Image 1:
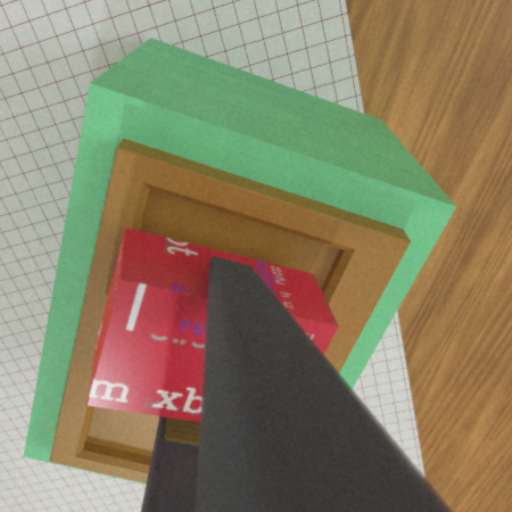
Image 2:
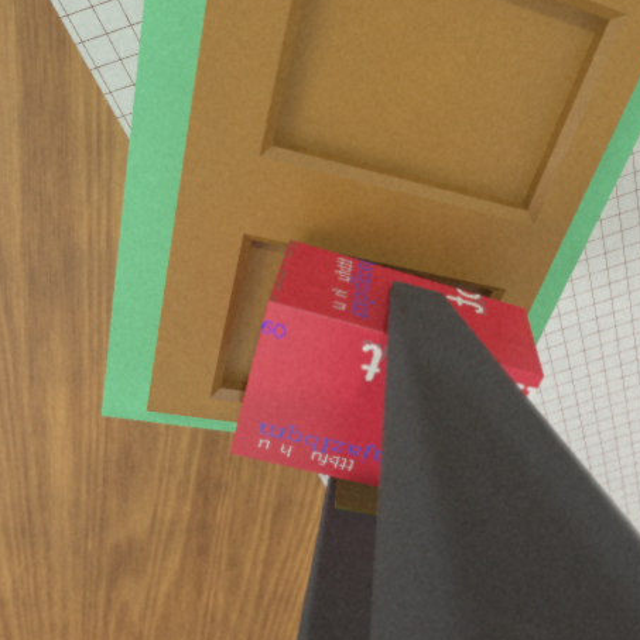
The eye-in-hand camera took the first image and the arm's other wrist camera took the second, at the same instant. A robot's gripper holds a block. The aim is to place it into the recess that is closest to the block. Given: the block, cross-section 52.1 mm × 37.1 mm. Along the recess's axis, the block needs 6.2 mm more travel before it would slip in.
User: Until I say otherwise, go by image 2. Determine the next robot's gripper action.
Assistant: Swing the block's rear end 7.9° right and 2.6° away from the camera, pivoting on its leading end. Shift the block 7 mm left and 3 mm away from the camera. Then guide it straight in.
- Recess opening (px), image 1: (227, 285)
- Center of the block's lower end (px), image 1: (203, 308)
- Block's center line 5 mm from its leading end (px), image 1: (205, 318)
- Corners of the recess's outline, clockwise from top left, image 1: (148, 191), (345, 253), (292, 363), (116, 315)
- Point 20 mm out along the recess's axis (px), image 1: (224, 325)
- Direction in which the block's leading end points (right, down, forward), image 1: [-0.13, -0.54, 0.83]
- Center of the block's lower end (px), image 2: (385, 344)
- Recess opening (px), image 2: (356, 344)
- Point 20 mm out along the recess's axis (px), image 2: (363, 399)
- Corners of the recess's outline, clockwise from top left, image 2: (251, 244), (494, 294), (438, 424), (219, 393)
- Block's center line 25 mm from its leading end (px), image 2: (381, 416)
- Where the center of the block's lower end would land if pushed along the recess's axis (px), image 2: (382, 328)
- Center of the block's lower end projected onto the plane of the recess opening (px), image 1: (205, 296)
